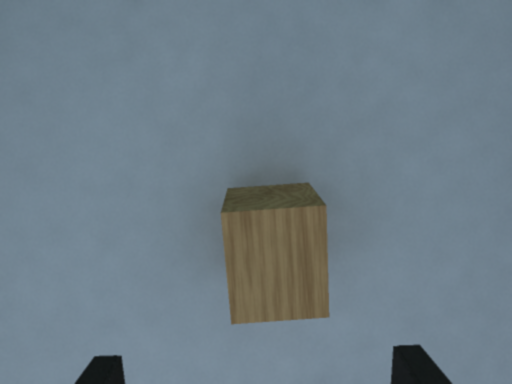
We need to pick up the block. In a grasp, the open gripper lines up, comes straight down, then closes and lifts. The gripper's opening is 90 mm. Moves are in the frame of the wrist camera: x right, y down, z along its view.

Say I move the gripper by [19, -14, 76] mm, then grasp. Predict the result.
It's held firmly, and lifts cleanly.

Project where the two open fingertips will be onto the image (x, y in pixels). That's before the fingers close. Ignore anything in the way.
[209, 278] and [374, 272]
